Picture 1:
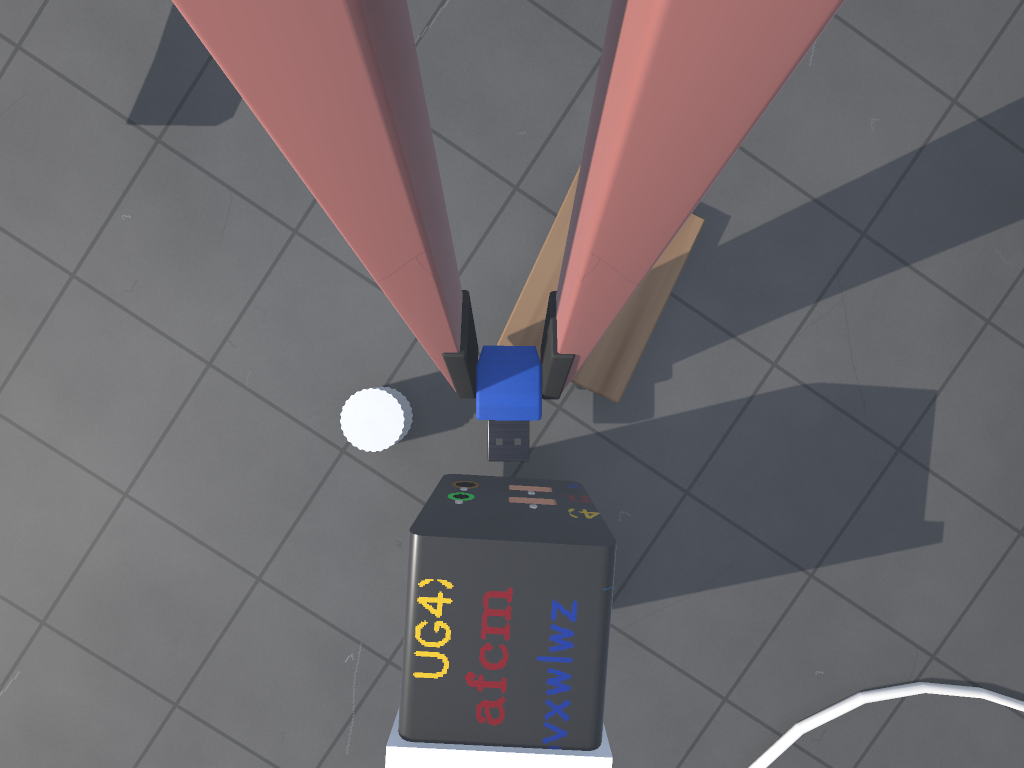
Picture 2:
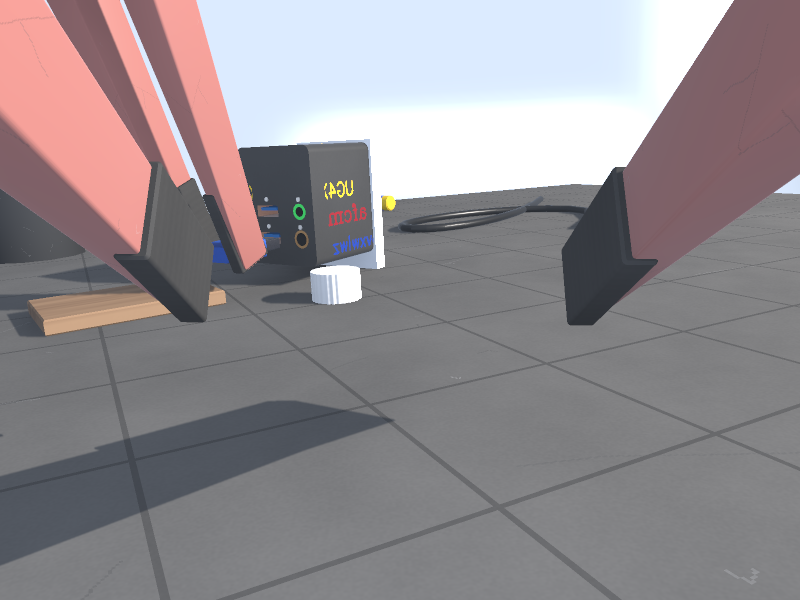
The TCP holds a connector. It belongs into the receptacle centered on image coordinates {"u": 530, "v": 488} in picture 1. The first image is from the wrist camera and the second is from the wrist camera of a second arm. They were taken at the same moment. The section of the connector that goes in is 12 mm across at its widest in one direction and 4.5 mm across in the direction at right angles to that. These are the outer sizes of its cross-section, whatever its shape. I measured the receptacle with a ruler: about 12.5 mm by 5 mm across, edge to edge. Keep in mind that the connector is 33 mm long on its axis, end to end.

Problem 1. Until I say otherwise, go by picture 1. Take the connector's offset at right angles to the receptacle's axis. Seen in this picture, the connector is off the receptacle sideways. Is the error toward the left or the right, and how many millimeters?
Toward the left, 7 mm
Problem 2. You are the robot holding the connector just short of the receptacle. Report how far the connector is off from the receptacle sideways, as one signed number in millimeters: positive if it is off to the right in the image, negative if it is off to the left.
-7 mm
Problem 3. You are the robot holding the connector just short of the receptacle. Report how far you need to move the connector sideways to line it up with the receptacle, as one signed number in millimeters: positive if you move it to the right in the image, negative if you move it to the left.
+7 mm
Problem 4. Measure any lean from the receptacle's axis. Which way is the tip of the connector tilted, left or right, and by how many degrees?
Right, 3 degrees
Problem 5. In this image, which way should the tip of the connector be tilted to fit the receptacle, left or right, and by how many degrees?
Left, 3 degrees
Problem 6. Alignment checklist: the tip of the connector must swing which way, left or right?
left
